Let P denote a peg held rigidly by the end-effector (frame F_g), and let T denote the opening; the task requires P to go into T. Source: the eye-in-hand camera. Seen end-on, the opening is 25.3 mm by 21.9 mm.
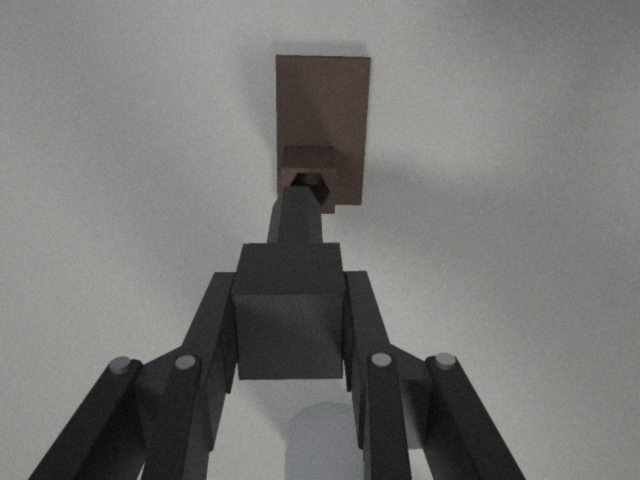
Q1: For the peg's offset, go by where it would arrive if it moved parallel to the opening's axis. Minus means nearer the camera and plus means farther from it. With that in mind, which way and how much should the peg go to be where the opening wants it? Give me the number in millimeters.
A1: +9 mm
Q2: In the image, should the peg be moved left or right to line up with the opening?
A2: Right
